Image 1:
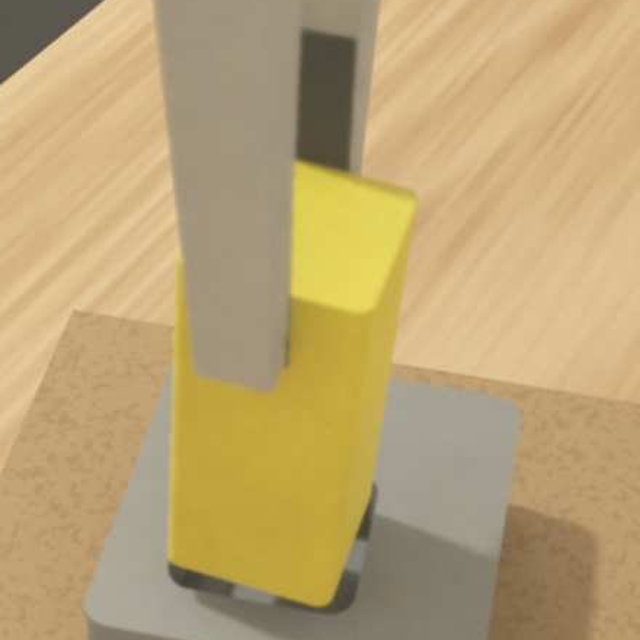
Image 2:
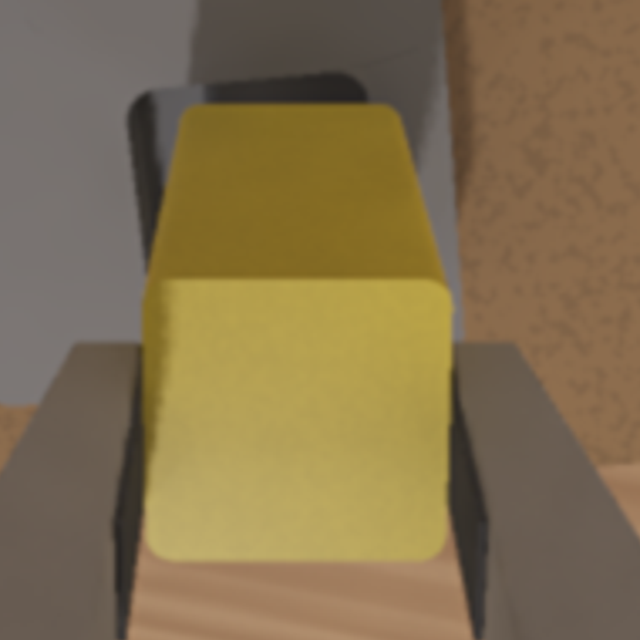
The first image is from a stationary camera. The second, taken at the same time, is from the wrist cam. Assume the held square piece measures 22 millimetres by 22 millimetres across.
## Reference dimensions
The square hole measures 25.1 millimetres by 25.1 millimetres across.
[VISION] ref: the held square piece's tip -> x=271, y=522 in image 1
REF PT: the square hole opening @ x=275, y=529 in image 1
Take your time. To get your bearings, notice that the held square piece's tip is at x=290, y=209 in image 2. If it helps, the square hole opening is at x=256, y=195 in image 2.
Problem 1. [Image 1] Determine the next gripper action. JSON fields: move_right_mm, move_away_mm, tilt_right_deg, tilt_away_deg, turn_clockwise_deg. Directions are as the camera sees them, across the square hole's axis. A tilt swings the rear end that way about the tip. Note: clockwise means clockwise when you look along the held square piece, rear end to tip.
{"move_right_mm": 0.6, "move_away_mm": 3.4, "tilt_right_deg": -2, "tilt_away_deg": 0, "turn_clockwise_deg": -6}
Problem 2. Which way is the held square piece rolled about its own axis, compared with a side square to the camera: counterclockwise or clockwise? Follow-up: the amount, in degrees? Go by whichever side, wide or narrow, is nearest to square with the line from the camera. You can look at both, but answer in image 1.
13.5 degrees clockwise
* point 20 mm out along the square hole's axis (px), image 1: x=279, y=427
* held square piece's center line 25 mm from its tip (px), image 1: x=284, y=390
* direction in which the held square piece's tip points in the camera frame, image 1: [-0.07, 0.69, 0.72]
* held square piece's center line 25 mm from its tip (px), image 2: x=292, y=297
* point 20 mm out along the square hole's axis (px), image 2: x=254, y=267
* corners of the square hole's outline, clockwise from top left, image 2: x=122, y=91, x=366, y=68, x=385, y=295, x=151, y=316
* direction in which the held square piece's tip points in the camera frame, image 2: [0.00, -0.26, 0.97]
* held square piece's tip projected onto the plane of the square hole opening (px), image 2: x=289, y=192
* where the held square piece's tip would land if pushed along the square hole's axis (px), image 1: x=270, y=548
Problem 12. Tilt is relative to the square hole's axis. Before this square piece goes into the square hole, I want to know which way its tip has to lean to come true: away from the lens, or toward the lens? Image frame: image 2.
Toward the lens
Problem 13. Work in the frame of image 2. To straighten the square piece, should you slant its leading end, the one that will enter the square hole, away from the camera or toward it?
toward
